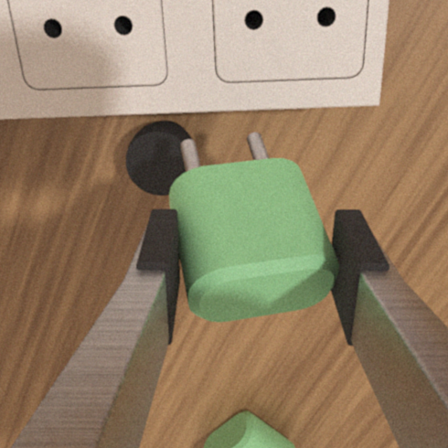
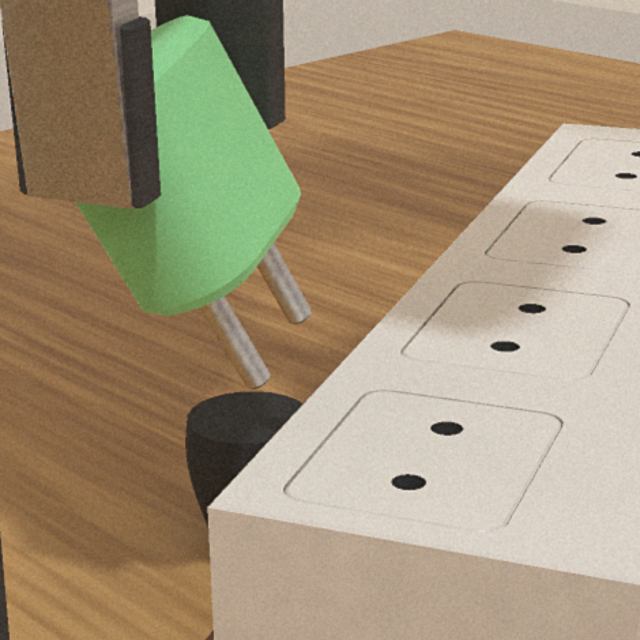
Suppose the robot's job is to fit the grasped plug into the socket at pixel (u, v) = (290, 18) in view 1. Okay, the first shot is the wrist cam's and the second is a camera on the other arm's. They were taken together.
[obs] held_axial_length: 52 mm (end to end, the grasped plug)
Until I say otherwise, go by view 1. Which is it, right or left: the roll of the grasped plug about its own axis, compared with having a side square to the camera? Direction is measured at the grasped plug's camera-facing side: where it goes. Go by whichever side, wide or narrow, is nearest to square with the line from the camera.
Right

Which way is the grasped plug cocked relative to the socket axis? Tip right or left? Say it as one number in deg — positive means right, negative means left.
-12

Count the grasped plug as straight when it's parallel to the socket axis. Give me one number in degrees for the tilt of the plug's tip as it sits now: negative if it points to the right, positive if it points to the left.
+12°

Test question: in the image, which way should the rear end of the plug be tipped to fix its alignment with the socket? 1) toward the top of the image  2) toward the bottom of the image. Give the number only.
1

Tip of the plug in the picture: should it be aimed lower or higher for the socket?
lower

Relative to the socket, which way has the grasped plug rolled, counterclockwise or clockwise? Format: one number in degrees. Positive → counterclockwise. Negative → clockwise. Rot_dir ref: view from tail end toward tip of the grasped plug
-2

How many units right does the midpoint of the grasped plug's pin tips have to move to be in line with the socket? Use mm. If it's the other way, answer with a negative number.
18

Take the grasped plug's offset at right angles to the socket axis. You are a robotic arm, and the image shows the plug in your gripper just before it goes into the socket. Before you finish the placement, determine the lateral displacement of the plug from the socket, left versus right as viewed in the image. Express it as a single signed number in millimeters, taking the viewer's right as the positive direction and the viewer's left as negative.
-18 mm

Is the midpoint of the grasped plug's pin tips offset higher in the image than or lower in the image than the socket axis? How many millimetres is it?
Lower, 32 mm

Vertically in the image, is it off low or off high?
Low
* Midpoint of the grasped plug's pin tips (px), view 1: [220, 140]
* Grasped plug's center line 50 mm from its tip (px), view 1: [264, 289]
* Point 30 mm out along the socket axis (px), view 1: [303, 35]
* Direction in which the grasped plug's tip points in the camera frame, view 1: [-0.20, -0.76, 0.62]
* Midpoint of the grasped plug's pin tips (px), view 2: [281, 349]
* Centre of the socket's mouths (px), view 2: [428, 454]
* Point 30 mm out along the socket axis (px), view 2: [434, 260]
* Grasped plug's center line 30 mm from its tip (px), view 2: [190, 193]
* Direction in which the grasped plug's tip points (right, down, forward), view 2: [0.48, 0.76, 0.45]
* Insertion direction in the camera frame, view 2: [0.02, 0.88, 0.48]
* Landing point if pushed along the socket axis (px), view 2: [281, 376]
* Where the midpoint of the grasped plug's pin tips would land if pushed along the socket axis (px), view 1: [221, 135]
